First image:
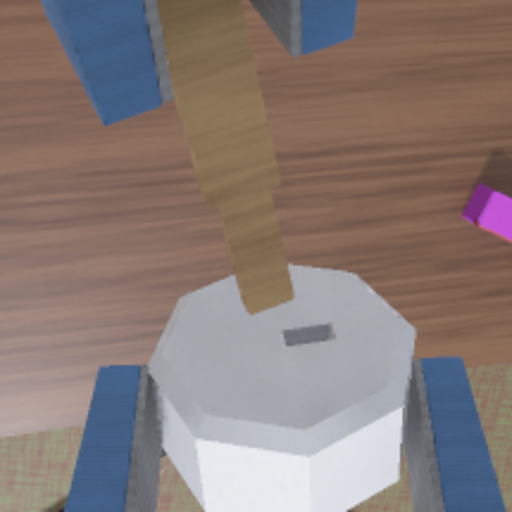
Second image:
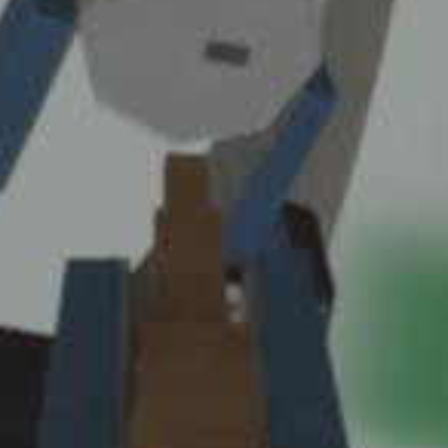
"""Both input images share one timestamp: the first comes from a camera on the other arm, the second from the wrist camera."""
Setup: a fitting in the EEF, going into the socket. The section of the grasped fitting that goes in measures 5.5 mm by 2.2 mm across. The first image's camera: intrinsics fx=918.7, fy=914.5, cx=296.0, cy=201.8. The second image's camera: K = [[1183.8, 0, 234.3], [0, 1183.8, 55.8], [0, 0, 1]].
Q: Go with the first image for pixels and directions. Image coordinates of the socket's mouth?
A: (307, 333)

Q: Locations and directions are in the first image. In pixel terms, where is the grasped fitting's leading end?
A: (269, 302)

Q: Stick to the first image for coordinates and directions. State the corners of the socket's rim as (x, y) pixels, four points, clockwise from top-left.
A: (281, 329), (329, 322), (334, 338), (285, 345)

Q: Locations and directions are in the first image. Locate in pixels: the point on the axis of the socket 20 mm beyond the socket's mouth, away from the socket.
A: (304, 207)

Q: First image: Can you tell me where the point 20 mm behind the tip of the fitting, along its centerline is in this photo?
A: (230, 146)

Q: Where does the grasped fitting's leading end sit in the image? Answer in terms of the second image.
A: (185, 159)

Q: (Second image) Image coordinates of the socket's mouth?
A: (227, 53)

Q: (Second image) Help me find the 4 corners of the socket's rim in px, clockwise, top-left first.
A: (208, 41), (252, 48), (246, 66), (202, 59)

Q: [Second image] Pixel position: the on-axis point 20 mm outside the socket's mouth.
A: (253, 135)

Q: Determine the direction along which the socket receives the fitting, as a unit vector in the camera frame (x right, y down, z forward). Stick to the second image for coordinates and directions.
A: [-0.16, -0.50, 0.85]

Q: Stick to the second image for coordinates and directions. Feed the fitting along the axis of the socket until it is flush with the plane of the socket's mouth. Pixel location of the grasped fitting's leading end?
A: (172, 101)

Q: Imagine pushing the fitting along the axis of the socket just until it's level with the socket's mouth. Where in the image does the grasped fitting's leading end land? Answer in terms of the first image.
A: (274, 390)

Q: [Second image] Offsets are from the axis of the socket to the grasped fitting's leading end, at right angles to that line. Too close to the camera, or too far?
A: Too far.

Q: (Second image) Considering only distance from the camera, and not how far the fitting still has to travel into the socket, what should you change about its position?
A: Move it closer to the camera

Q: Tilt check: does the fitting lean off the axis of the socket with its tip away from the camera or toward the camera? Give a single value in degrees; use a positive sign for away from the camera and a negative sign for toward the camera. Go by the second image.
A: 8

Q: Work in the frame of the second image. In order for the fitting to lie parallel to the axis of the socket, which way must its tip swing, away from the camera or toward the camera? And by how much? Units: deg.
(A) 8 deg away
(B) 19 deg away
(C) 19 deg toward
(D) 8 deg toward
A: D

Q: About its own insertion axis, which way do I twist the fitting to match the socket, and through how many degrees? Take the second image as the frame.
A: Clockwise, through 10 degrees.

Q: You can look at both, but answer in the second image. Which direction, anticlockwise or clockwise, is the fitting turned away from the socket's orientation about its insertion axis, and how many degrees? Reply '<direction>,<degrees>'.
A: anticlockwise,10

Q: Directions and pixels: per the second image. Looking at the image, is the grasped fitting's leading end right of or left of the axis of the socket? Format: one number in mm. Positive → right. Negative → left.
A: -9.0

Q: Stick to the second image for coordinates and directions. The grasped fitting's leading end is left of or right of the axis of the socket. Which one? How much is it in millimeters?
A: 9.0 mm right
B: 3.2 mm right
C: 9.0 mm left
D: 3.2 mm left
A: C

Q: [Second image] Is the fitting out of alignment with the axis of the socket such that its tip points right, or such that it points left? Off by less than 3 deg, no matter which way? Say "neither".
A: right

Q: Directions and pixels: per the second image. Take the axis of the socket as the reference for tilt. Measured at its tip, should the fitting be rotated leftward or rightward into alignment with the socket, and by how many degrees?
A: Leftward, 5°
